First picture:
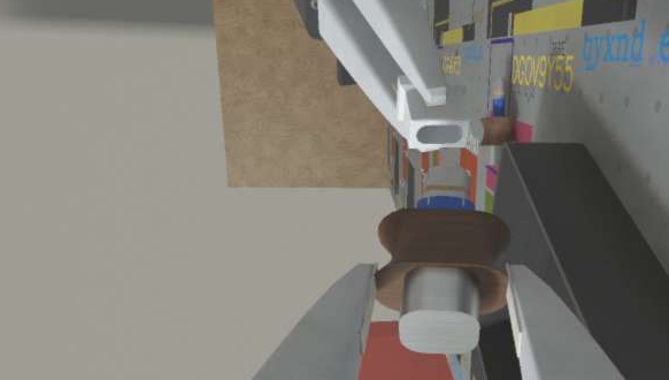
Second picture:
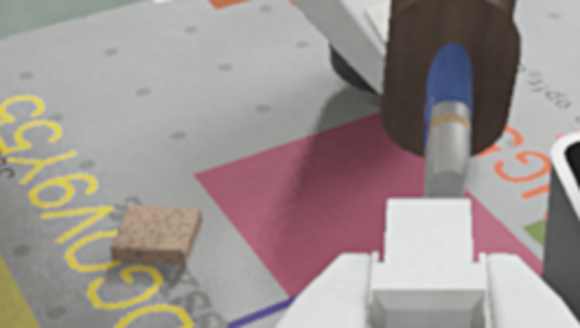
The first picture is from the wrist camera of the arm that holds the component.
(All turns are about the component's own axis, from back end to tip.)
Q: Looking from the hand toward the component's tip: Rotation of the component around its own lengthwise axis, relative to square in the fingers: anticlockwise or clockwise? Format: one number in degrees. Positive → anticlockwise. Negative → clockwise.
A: 0
